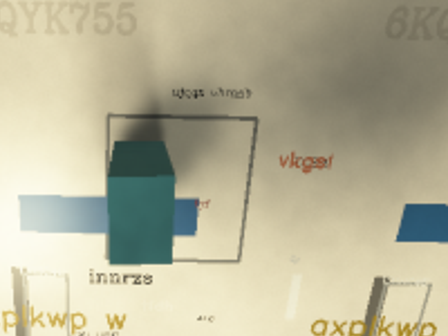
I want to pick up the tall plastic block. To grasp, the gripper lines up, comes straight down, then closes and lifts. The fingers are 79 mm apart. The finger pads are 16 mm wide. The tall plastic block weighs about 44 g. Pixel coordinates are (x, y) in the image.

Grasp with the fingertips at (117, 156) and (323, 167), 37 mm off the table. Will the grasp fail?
Yes.
